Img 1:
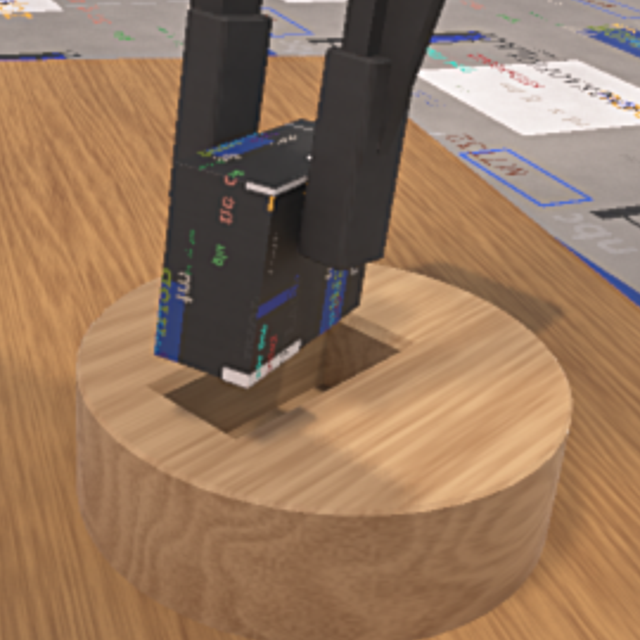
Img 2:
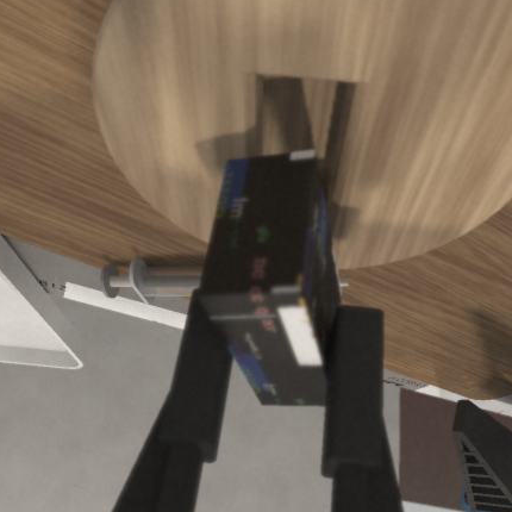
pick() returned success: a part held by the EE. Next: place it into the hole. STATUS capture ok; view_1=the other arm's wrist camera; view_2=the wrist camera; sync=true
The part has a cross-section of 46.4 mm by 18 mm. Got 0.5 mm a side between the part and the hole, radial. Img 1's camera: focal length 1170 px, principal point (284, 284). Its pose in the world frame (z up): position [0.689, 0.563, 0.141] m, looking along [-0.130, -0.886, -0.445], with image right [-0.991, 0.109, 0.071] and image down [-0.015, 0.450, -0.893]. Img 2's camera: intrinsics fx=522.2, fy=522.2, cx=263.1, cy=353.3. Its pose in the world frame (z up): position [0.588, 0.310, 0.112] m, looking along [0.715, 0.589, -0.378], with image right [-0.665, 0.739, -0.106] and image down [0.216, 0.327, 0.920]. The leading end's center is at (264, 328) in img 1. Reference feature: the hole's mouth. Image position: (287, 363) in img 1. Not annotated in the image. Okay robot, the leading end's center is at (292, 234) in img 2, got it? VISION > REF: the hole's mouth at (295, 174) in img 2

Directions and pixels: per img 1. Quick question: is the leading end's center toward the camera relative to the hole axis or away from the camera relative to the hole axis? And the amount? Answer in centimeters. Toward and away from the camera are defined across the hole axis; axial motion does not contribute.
toward, 0.65 cm

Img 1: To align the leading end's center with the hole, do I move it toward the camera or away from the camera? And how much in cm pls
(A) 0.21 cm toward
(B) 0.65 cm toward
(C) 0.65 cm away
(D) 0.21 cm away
C
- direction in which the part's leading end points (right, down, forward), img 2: [0.12, -0.87, 0.47]
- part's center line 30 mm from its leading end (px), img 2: (278, 344)
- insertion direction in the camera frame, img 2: [0.11, -0.92, 0.38]

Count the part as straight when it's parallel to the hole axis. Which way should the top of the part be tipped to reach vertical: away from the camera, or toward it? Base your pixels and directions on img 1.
toward

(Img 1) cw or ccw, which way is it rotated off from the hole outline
ccw

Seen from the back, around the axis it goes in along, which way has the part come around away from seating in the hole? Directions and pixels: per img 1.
Counterclockwise
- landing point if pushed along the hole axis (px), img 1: (261, 379)
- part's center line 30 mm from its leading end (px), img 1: (286, 170)

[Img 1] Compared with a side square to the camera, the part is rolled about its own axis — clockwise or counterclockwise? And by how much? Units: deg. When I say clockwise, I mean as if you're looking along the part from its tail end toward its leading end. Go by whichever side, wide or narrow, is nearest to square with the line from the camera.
clockwise, 24°
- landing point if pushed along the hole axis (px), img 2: (296, 197)
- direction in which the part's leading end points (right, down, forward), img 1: [-0.13, 0.92, 0.36]

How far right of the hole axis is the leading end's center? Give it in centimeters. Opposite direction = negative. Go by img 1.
-0.48

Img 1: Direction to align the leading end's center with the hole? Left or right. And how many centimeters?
right, 0.48 cm

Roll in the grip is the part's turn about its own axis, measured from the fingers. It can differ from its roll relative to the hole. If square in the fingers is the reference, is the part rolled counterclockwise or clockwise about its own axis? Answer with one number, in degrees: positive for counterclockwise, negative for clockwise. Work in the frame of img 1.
15
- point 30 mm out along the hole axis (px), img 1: (299, 219)
